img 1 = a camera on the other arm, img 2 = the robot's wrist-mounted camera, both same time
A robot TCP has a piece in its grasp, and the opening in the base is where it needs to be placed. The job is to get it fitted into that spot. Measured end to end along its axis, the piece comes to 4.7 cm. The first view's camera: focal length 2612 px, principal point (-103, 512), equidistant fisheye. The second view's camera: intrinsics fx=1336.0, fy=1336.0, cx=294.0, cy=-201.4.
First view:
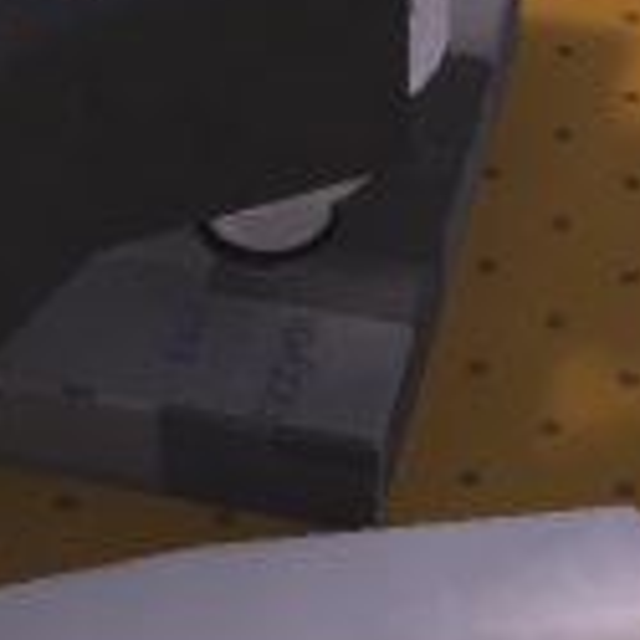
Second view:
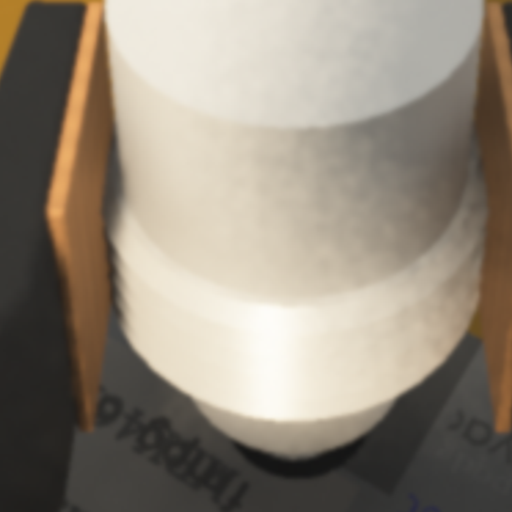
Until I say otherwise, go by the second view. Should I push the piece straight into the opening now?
Yes. It's lined up and straight, so guide it straight in.
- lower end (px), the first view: (268, 210)
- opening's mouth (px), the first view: (266, 214)
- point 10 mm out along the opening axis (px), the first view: (264, 125)
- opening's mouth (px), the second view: (298, 407)
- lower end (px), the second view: (294, 403)
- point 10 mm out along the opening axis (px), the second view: (298, 335)
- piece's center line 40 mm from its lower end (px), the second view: (294, 66)
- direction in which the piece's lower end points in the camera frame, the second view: [0.00, 0.85, 0.52]
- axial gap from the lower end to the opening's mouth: 0 mm
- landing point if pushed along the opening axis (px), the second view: (294, 404)
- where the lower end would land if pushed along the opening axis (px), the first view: (268, 211)

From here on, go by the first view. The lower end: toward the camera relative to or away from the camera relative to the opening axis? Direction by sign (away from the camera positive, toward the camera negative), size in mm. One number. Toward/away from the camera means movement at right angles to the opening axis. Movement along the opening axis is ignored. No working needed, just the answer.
0

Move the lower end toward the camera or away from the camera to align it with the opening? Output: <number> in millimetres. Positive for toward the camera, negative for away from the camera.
0
